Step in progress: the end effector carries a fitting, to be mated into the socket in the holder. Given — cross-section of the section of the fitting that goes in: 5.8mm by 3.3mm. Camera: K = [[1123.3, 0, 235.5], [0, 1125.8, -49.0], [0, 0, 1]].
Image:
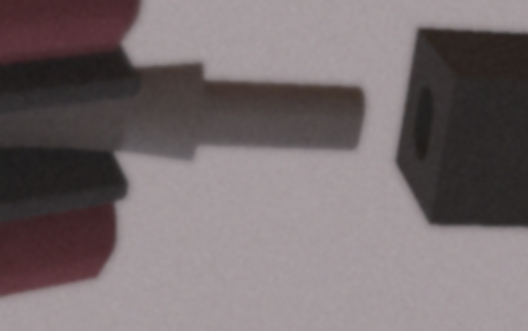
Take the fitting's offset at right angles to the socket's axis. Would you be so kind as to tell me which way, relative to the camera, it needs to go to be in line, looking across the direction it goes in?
Away from the camera
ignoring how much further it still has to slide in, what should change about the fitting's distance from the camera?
make it farther
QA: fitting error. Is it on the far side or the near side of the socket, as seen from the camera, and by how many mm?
Near side, 1.4 mm
